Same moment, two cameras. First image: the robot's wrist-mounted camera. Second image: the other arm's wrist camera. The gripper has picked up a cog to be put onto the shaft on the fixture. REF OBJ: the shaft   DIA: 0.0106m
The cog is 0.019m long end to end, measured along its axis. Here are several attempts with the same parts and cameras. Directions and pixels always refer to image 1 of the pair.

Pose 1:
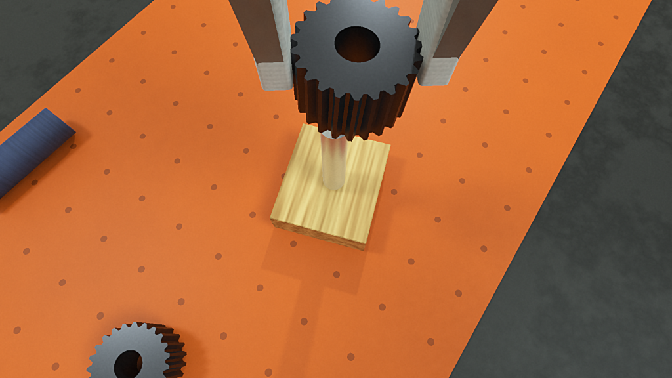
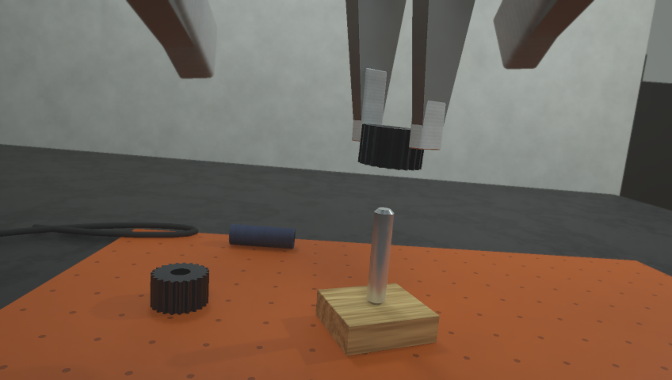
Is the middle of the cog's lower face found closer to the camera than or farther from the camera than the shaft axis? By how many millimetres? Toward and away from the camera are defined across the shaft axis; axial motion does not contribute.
closer, 4.0 mm
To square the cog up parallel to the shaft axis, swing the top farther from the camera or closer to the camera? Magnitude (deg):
0°
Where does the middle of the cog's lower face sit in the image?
[350, 91]
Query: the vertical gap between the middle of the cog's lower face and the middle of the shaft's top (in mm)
24.3 mm

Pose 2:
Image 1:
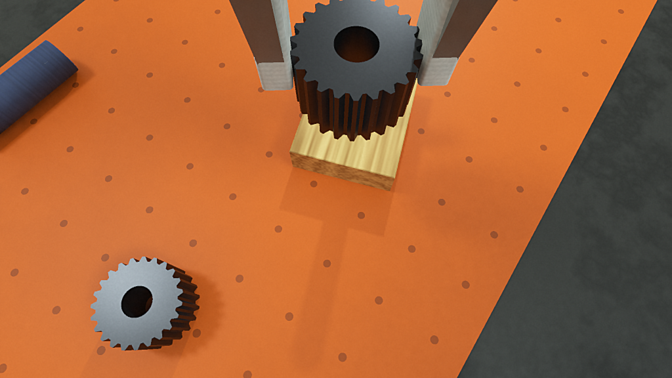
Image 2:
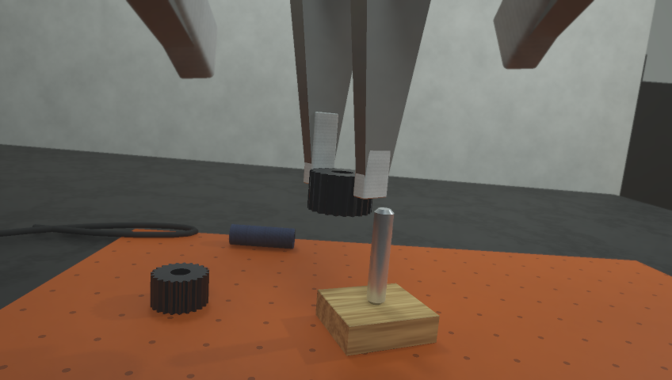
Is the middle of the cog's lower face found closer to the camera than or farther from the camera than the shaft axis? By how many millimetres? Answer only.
closer, 26.9 mm
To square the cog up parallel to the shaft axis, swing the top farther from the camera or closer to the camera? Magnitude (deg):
0°
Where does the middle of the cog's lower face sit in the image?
[352, 91]
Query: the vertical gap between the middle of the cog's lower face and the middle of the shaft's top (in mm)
0.2 mm

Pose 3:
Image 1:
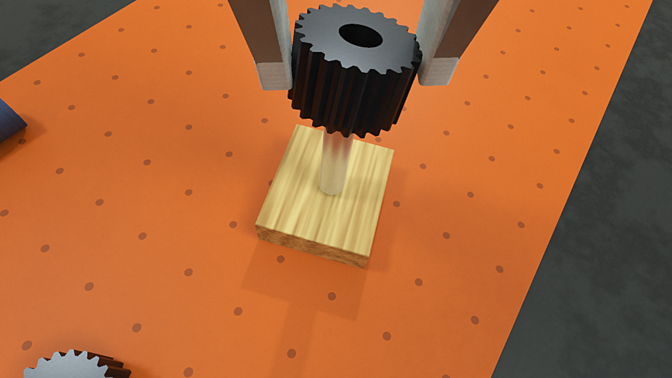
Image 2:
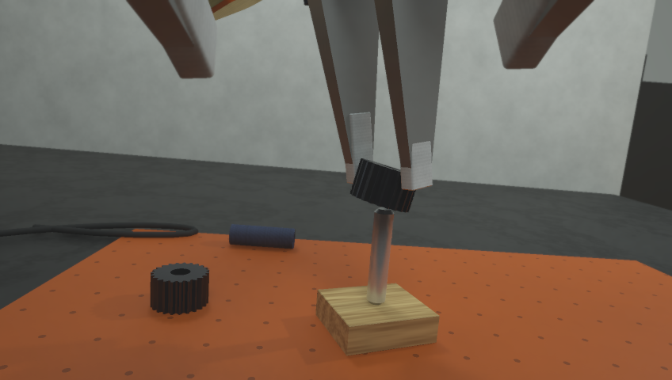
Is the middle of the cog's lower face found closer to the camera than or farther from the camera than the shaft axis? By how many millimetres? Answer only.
closer, 4.2 mm
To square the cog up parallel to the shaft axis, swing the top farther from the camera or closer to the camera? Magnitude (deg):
closer, 12°
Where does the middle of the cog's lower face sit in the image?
[344, 99]
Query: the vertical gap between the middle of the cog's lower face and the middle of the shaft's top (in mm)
3.8 mm
